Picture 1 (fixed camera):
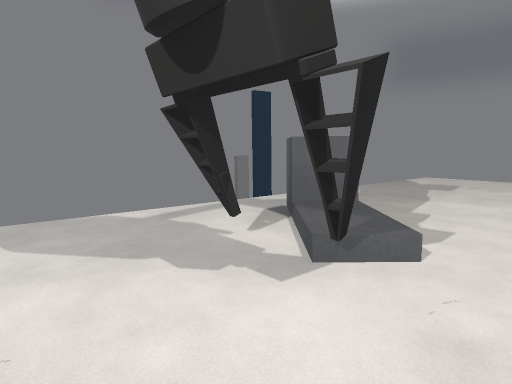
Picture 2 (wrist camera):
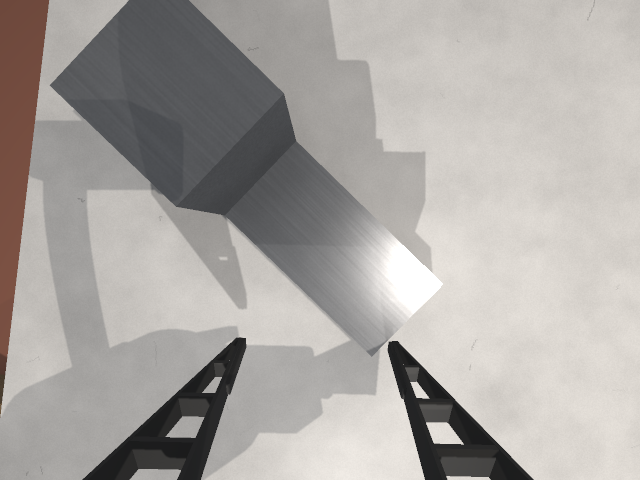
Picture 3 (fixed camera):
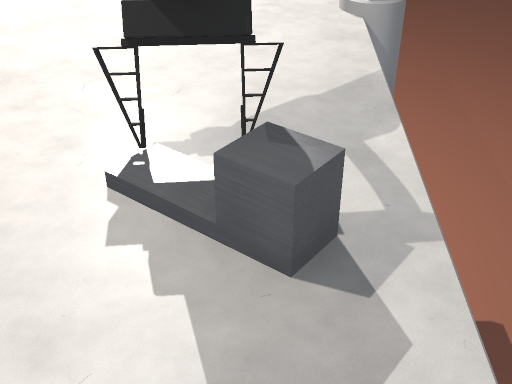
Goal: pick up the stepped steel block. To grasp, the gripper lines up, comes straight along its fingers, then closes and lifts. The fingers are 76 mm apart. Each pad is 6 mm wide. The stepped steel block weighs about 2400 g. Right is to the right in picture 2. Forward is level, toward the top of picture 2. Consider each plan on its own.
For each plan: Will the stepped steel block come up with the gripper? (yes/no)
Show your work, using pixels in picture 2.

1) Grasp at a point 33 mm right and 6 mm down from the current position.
Open fingertips: (309, 338) and (445, 341)
Their height above the table: 8 mm
Way in: clear.
The fingers overlap it by 7 mm from their tips.
They meet a corner or a slope.
That's too steep for friction to hold.
Answer: no

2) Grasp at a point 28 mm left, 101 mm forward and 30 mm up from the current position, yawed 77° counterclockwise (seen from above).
Open fingertips: (229, 223) and (274, 49)
Their height above the table: 44 mm
Way in: clear.
The fingers overlap it by 26 mm from their tips.
They meet a corner or a slope.
That's too steep for friction to hold.
Answer: no
